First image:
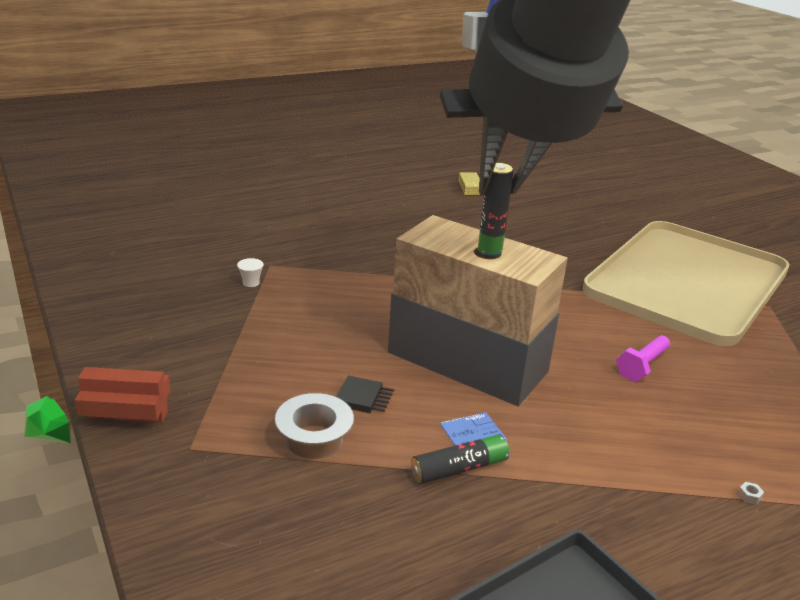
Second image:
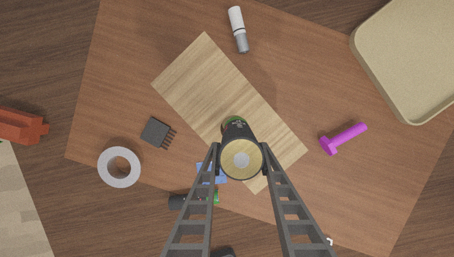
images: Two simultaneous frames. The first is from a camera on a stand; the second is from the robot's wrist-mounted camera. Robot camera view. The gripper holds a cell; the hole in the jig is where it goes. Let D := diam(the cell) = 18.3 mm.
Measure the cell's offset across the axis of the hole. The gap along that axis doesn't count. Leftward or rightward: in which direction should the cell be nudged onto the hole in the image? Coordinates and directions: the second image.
Leftward
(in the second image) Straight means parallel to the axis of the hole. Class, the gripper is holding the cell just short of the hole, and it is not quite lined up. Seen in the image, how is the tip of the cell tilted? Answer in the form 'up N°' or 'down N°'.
up 2°
